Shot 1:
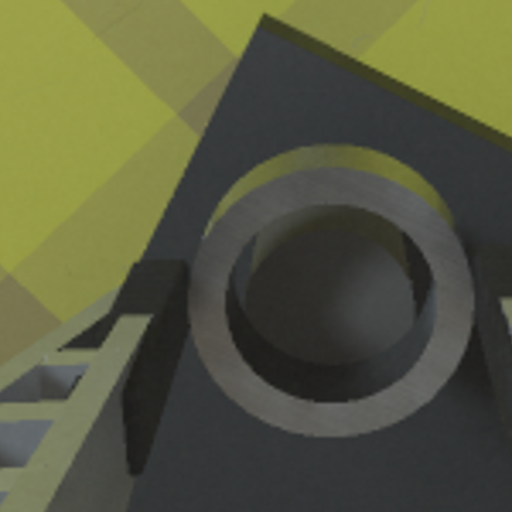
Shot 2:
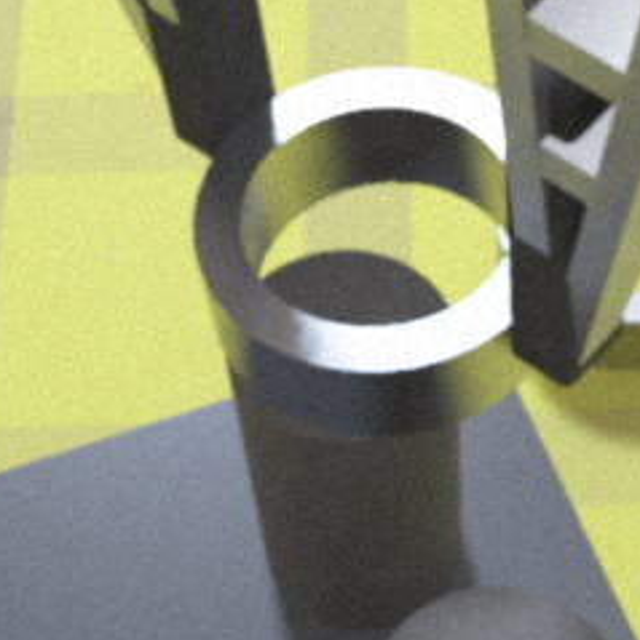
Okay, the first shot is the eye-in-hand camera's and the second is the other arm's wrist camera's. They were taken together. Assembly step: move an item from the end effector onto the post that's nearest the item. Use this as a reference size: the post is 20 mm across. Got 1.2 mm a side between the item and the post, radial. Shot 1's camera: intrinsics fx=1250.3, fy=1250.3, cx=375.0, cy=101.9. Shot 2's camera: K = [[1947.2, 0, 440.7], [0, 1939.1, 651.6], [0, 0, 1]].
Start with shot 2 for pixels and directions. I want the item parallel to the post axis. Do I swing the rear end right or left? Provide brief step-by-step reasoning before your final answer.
Leading end at [388, 287]
10 mm back along its center line: [379, 213]
If it were straight, that would be at [382, 212]
The difference has a component of 3.9 px left
At about 12.41 px/mm, that's 3.9 / 12.41 = 0.3 mm
Its rear end leans asin(0.3 / 10) = 2° that way, so its leading end points right
=> right

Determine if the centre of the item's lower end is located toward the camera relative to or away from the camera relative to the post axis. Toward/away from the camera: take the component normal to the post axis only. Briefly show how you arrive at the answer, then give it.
Shot 2: leading end at [388, 287], post at [341, 343]
Shot 1: leading end at [332, 272], post at [329, 312]
Let g be the gap along the axis, d the offset away from shot 2's camera, and s the offset to the right in shot 2
s ≈ 4.5 mm
In shot 2 it looks 4.2 mm out along the axis: 0.58 g + 0.81 d - 0.02 s = 4.2
In shot 1 it looks -4.5 mm out along the axis: 0.35 g - 0.63 d - 0.7 s = -4.5
Solving: g = 2.5 mm, d = 3.5 mm
=> away

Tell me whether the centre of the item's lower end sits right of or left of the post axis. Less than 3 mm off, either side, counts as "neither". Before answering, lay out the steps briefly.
Leading end at [388, 287], post at [341, 343]
Gap along the axis ≈ 2.4 mm
Pushed straight on, it lands at [389, 304]
Its miss has a component of 51.9 px right
Scale that way ≈ 11.65 px/mm
Offset = 51.9 / 11.65 = 4.5 mm
=> right

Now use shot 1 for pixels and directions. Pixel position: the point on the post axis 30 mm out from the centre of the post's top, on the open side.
[329, 426]

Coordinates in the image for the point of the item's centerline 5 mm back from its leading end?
[332, 288]

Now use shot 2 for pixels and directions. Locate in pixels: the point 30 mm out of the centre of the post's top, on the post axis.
[313, 98]

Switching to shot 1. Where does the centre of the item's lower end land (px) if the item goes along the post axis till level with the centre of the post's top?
[332, 265]
